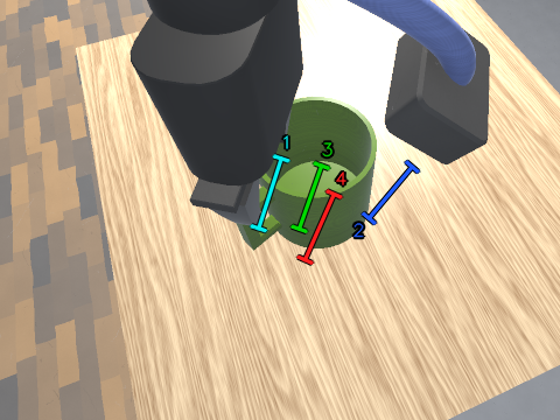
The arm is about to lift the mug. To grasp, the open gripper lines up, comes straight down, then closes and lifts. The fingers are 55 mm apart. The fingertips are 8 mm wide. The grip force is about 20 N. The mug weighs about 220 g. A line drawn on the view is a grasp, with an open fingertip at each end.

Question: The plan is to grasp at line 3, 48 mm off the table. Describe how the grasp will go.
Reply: It's held firmly, and lifts cleanly.
